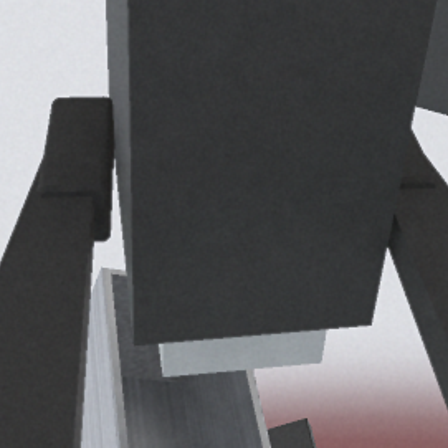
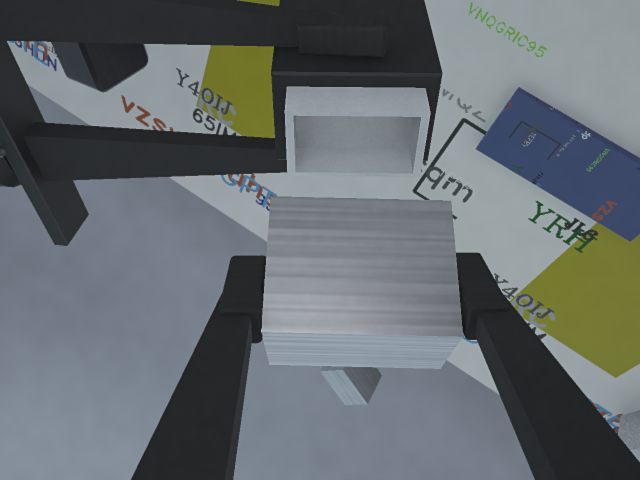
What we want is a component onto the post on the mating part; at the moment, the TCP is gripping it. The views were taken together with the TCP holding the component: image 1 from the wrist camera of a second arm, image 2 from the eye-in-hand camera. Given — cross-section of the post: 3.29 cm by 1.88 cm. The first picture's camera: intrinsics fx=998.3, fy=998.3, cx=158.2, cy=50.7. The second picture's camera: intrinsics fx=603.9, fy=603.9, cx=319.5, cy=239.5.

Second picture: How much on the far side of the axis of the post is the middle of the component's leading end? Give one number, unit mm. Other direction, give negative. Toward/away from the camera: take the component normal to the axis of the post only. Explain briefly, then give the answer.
The second picture: leading end at (357, 223), post at (355, 145)
The first picture: leading end at (184, 370), post at (221, 263)
Let g be the gap along the axis, d the offset away from the second picture's camera, and s the offset to the right in the second picture
s ≈ -0.5 mm
In the second picture it looks 16.7 mm out along the axis: 0.61 g + 0.8 d = 16.7
In the first picture it looks -4.2 mm across the axis (right is positive): -0.99 d - 0.11 s = -4.2
Solving: g = 21.7 mm, d = 4.3 mm
=> 4.3

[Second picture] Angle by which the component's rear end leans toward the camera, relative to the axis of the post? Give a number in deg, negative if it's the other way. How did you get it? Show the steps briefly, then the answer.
If it were straight, the component would be seen about 45° from end-on
It's seen about 62° from end-on
Its rear end leans 62 - 45 = 17° away from the camera, so its leading end points toward the camera
=> -17

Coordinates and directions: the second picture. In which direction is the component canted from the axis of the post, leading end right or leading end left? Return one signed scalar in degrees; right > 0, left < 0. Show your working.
Leading end at (357, 223)
20 mm back along its center line: (357, 311)
If it were straight, that would be at (360, 296)
The difference has a component of 3.9 px left
At about 5.07 px/mm, that's 3.9 / 5.07 = 0.8 mm
Its rear end leans asin(0.8 / 20) = 2° that way, so its leading end points right
=> 2

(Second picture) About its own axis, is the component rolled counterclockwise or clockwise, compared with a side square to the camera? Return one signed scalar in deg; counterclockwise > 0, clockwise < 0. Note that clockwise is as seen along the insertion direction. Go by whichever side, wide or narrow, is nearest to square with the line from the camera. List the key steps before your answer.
Across its leading end, its midline runs from (273, 221) to (440, 225)
Square to the camera, that would run from (274, 224) to (441, 223)
So it's rolled about 4° clockwise
=> -4
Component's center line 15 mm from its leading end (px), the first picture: (154, 432)
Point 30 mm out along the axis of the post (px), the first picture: (212, 401)
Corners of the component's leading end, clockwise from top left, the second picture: (270, 195), (451, 199), (432, 248), (276, 244)
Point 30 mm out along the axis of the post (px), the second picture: (360, 236)
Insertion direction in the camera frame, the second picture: [0.01, -0.72, 0.69]
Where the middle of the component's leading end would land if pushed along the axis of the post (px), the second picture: (354, 160)
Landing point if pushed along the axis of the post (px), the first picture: (187, 266)

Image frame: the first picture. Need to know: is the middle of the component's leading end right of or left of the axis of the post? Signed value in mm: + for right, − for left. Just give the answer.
-4.3

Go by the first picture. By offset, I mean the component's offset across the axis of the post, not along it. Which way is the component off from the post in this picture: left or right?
left
